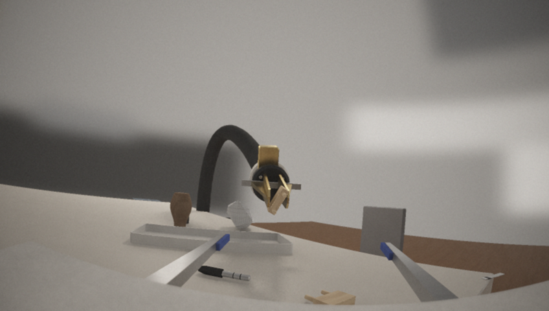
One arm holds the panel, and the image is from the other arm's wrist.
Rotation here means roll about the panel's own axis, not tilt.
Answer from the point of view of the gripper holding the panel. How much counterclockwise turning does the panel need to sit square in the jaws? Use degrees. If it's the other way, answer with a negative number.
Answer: -27

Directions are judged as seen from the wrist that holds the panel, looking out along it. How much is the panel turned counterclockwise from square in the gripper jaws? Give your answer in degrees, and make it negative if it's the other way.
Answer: +27

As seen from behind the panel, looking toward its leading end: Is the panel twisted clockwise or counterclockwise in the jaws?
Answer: counterclockwise

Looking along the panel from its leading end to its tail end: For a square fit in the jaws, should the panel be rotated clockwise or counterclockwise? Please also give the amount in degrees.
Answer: counterclockwise, 27 degrees
